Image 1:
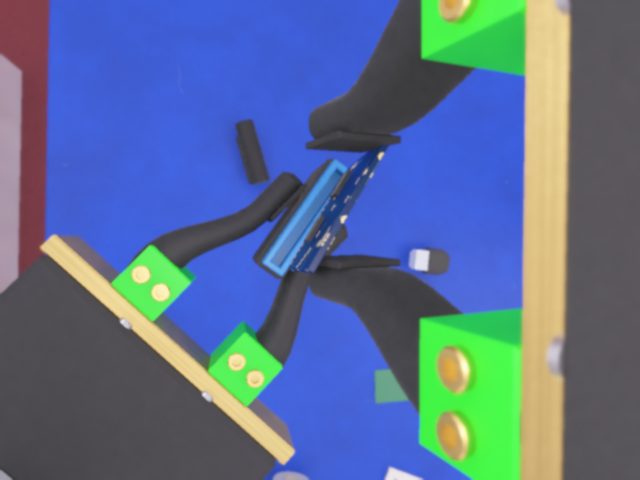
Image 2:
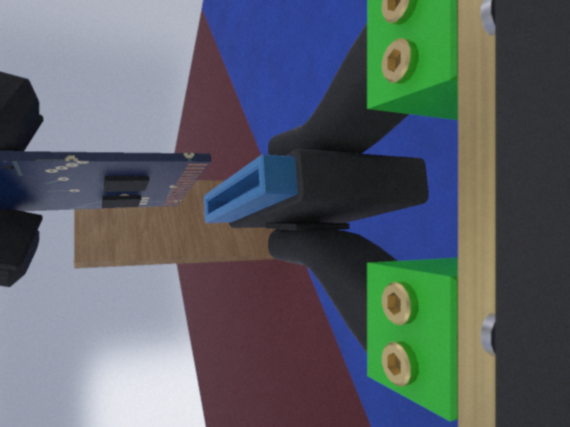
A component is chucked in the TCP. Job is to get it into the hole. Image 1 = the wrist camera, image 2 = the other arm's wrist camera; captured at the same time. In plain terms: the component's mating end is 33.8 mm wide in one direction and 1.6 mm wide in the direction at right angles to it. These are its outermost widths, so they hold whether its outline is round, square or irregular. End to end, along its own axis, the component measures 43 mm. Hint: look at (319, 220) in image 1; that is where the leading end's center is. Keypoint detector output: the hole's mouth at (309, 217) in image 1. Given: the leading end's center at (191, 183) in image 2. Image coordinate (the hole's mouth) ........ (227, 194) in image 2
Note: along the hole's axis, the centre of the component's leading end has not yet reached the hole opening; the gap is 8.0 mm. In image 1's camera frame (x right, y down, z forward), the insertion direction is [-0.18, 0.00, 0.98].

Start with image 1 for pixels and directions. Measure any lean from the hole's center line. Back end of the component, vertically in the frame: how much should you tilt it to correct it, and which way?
3°, down

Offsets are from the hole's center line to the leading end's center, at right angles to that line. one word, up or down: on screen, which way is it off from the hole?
down

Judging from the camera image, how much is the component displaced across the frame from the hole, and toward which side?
2 mm toward the right

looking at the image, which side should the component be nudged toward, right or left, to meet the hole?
left

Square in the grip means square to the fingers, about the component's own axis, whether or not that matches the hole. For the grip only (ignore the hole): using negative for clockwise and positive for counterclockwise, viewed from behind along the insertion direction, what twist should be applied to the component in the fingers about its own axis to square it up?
32°

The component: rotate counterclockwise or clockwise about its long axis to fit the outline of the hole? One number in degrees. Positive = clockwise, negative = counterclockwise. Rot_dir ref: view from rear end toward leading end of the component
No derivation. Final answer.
4

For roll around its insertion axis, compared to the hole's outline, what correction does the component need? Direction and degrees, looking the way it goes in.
Clockwise 4°

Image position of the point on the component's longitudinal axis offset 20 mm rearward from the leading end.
(332, 213)

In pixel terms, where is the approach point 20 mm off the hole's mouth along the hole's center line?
(320, 213)

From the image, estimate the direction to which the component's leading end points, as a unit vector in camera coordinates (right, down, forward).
[-0.16, 0.05, 0.99]

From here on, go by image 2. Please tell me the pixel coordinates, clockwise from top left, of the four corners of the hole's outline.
(205, 201), (257, 167), (258, 184), (206, 213)

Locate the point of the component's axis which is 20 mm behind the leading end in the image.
(90, 185)

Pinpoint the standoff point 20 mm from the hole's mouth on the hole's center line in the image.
(133, 192)

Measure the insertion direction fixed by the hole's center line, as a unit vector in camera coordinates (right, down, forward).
[0.90, 0.00, 0.44]

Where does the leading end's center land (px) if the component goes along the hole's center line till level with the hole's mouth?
(227, 184)

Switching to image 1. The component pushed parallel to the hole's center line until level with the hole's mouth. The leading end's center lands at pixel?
(315, 221)

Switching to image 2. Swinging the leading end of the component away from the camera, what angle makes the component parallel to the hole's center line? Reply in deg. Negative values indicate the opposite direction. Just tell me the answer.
1

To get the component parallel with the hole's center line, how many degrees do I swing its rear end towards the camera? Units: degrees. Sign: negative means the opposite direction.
1
